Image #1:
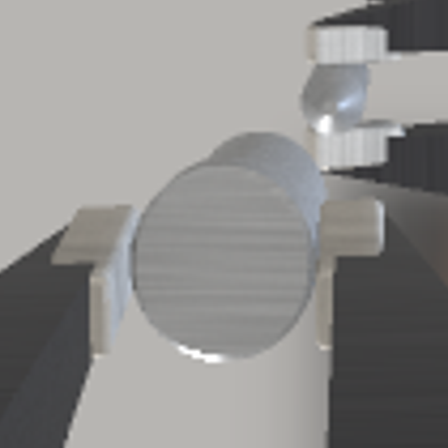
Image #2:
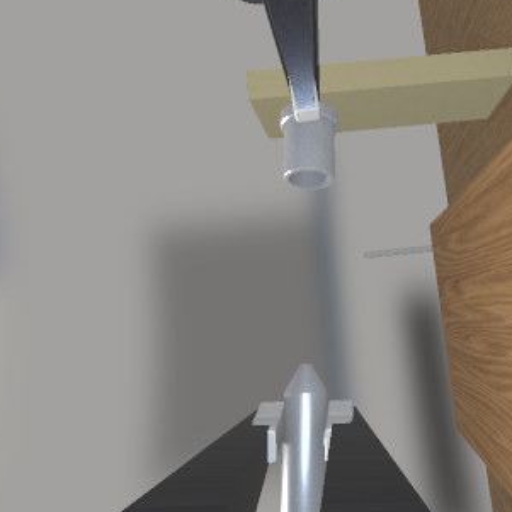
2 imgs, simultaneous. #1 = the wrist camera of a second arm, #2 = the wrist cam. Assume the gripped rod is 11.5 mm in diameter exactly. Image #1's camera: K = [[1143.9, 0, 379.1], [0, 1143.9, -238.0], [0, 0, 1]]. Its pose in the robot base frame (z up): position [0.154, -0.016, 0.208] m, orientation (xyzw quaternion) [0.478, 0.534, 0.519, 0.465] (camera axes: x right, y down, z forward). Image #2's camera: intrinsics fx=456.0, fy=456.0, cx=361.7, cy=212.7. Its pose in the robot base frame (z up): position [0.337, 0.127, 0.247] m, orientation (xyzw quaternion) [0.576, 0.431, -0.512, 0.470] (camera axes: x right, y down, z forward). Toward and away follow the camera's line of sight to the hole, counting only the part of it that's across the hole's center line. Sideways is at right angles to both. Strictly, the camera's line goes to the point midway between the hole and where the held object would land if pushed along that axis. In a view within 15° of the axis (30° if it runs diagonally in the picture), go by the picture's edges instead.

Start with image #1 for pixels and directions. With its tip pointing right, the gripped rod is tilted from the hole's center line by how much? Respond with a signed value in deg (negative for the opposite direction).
2
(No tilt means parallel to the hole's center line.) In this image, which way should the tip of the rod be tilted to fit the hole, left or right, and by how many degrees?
Left, 2 degrees
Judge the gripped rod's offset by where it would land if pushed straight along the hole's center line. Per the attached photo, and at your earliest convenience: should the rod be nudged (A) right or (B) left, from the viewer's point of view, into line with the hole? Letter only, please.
B
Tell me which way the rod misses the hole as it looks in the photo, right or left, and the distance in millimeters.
Right, 2 millimeters
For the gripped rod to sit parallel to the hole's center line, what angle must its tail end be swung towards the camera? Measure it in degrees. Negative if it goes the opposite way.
2
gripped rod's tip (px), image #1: (330, 109)
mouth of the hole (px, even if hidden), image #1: (260, 199)
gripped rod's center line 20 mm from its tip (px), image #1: (336, 89)
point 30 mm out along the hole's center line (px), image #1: (294, 142)
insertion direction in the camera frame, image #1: [-0.07, -0.10, -0.99]
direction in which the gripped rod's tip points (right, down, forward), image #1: [-0.01, -0.11, -0.99]
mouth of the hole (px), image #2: (309, 179)
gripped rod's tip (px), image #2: (306, 364)
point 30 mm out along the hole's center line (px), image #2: (308, 271)
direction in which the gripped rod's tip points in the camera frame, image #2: [-0.02, -0.95, 0.31]
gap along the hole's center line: 56 mm
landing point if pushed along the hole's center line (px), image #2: (307, 176)
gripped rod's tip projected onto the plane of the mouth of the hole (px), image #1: (280, 201)
